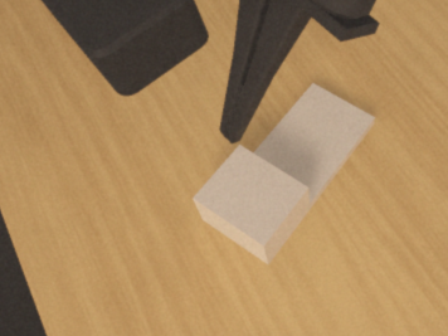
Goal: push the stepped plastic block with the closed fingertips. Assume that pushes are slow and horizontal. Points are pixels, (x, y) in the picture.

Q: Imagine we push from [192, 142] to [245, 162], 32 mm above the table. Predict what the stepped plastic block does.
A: It slides along with almost no turn.
